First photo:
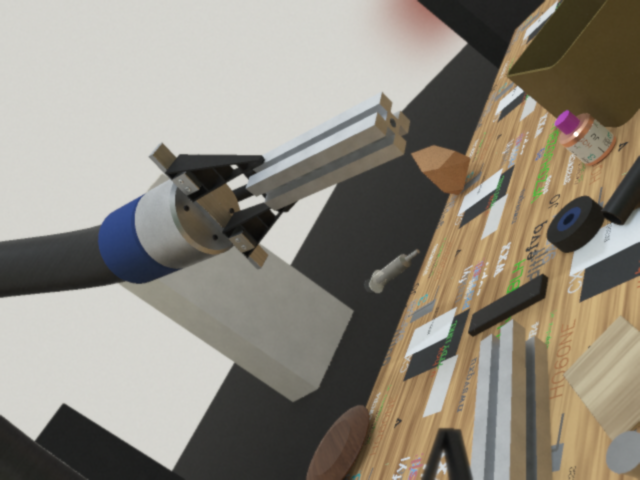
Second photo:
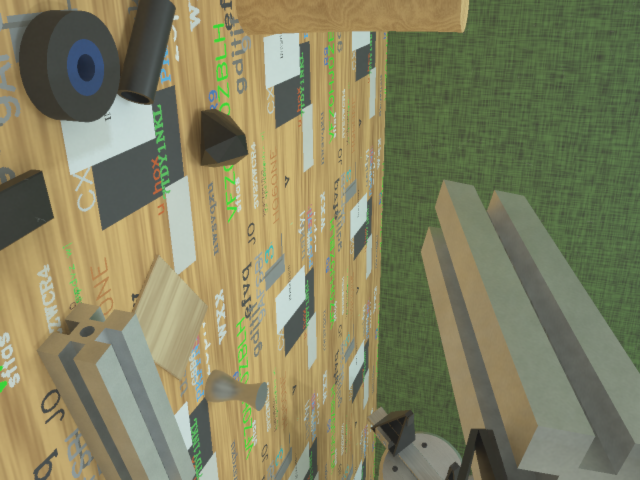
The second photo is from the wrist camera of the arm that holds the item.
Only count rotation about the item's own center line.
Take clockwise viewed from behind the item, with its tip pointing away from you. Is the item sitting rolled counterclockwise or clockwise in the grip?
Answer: Clockwise
